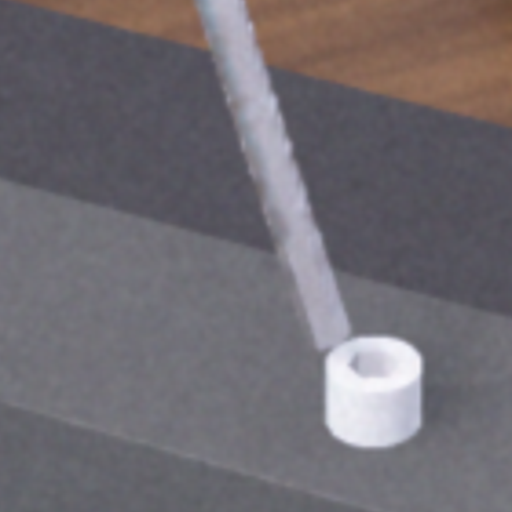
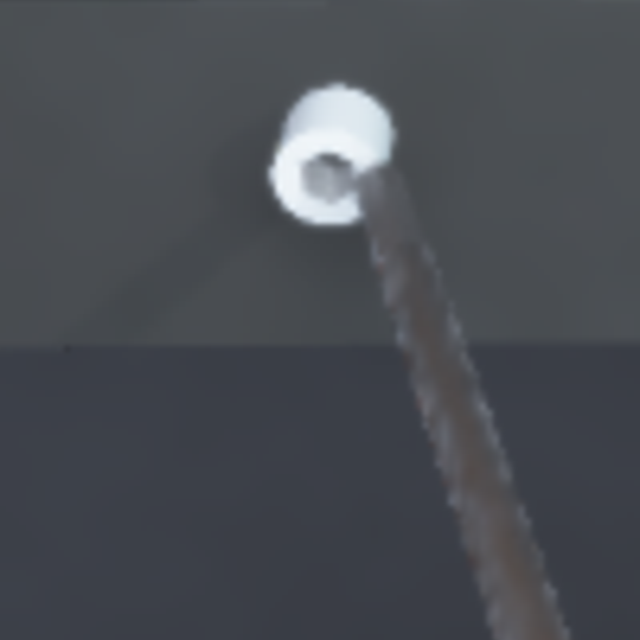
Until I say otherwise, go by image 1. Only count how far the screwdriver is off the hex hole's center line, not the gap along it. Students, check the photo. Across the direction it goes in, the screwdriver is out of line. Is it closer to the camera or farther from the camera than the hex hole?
Farther

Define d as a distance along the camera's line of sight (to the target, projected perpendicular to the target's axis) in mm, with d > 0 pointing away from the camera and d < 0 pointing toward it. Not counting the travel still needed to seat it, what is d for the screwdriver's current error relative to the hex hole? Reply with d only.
1

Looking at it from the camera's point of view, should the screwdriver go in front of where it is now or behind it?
front

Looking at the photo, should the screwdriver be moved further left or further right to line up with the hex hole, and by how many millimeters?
Further right, 4 mm

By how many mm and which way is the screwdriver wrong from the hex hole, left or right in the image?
4 mm left

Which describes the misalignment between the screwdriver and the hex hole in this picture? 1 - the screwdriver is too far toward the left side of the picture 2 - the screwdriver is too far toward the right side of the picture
1

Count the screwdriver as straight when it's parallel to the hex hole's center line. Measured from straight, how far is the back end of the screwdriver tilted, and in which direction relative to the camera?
9°, away from the camera

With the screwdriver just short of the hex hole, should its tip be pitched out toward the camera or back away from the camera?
Back away from the camera

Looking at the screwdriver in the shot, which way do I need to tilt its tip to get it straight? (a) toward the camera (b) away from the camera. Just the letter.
b

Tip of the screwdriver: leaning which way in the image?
Right

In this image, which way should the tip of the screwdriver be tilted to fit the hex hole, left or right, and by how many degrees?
Left, 16 degrees

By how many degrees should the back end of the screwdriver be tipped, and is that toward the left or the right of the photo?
16°, toward the right.
